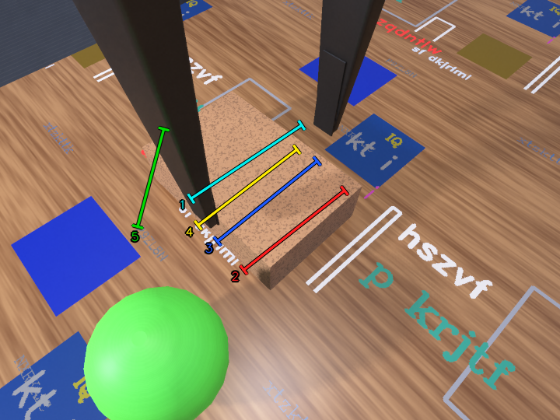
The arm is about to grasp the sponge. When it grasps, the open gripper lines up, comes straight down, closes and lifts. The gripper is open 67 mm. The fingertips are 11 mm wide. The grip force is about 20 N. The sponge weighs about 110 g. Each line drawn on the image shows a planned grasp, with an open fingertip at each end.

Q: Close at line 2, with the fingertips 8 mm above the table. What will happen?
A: It's held firmly, and lifts cleanly.
